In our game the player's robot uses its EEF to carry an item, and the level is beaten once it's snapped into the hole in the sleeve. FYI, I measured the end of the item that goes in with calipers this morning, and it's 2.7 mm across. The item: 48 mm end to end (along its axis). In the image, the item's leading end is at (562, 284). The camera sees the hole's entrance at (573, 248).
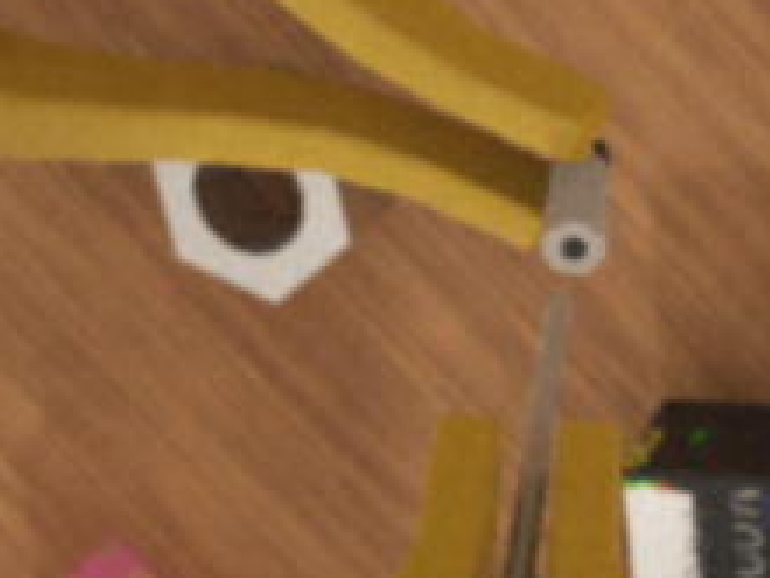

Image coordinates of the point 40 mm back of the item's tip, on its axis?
(522, 551)
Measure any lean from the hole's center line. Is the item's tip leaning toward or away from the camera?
It's leaning toward the camera.
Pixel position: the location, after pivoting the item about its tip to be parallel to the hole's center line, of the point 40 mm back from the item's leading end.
(539, 534)
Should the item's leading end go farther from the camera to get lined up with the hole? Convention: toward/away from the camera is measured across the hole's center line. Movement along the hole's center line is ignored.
Yes
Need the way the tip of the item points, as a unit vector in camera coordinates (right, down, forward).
[0.03, -0.48, 0.88]
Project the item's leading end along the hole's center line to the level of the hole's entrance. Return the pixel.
(567, 228)
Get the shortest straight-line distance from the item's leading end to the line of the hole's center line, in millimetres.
3 mm
